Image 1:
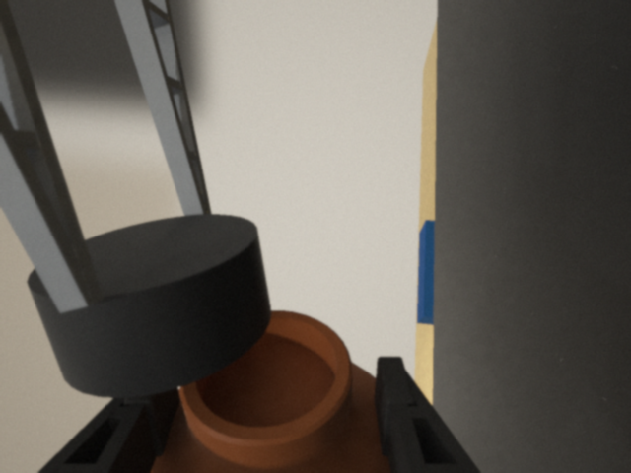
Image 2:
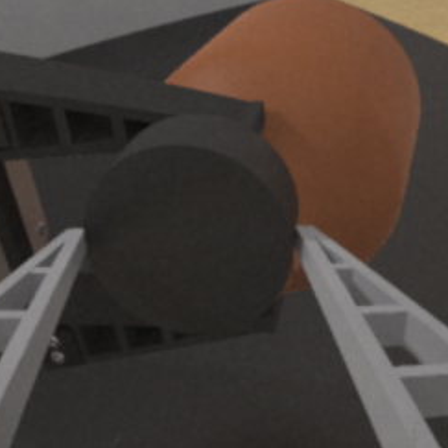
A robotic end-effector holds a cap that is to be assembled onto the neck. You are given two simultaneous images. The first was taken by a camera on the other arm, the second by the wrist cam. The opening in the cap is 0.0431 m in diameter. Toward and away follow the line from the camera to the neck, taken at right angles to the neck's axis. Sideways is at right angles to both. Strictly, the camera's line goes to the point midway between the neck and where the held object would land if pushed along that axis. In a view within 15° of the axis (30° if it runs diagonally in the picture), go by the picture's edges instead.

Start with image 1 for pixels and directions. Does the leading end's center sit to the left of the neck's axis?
yes

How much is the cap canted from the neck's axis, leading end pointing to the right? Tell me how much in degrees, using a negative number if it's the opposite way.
2

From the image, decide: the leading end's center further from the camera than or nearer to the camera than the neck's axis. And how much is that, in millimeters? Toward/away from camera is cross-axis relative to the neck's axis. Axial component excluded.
further, 8.6 mm

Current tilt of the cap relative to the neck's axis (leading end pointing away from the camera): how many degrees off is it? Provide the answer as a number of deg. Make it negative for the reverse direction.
-12

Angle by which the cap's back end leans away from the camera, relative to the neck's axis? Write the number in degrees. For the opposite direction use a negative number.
12
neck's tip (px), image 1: (267, 364)
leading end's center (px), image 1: (173, 329)
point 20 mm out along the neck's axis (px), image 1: (260, 301)
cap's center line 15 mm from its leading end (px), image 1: (158, 272)
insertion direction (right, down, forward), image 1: [0.01, 0.86, 0.51]
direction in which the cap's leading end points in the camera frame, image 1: [0.12, 0.94, 0.33]
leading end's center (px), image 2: (202, 205)
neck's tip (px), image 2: (220, 253)
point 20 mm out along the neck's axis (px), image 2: (194, 297)
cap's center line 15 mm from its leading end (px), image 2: (190, 233)
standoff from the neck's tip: 10.3 mm
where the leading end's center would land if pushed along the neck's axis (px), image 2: (216, 185)
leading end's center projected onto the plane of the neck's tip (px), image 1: (180, 359)
